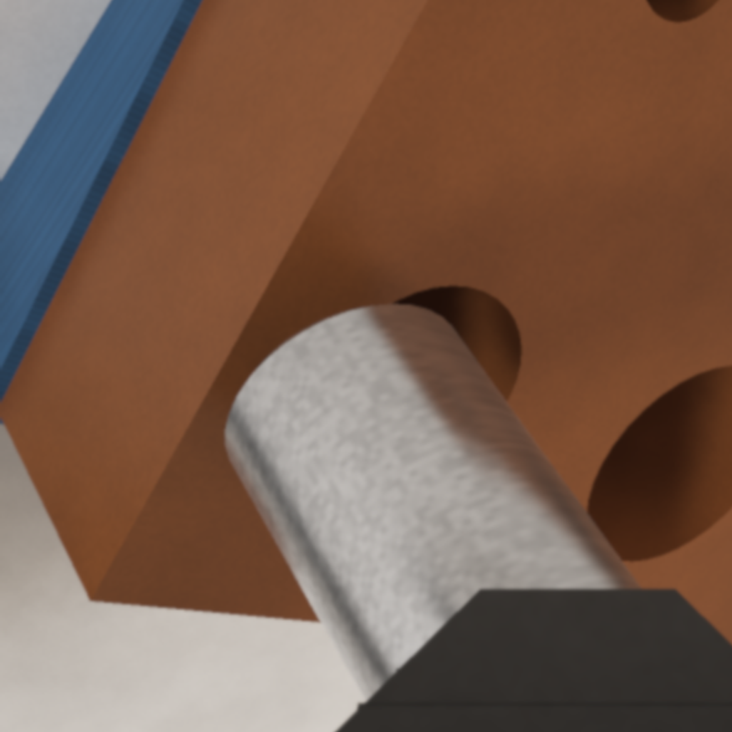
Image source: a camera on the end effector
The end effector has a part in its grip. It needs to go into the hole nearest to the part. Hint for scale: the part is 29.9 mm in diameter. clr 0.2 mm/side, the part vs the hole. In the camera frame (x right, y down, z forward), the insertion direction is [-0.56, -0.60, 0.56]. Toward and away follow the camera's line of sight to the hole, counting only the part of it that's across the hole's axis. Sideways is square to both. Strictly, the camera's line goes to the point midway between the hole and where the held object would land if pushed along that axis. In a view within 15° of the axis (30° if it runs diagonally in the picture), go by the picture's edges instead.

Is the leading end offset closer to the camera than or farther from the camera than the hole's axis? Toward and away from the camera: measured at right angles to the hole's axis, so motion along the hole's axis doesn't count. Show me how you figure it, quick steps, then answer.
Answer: Leading end at [342, 391], hole at [425, 385]
Gap along the axis ≈ 9.2 mm
Pushed straight in, it lands at [309, 350]
Its miss has a component of 100.5 px closer to the camera
Scale that way ≈ 5.83 px/mm
Offset = 100.5 / 5.83 = 17.2 mm
So: closer
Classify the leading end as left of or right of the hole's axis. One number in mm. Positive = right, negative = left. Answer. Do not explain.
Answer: -8.5
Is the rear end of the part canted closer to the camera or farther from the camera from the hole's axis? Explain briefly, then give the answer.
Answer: Leading end at [342, 391]
30 mm back along its center line: [466, 585]
If it were straight, that would be at [469, 551]
The difference has a component of 28.4 px farther from the camera
At about 5.7 px/mm, that's 28.4 / 5.7 = 5.0 mm
Its rear end leans asin(5.0 / 30) = 10° that way, so its leading end points closer to the camera
So: farther
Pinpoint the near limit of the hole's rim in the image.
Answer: [371, 317]
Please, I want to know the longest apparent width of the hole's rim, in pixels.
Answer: 225
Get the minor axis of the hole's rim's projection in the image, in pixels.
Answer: 160
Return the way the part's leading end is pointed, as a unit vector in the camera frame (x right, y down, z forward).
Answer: [-0.54, -0.73, 0.42]
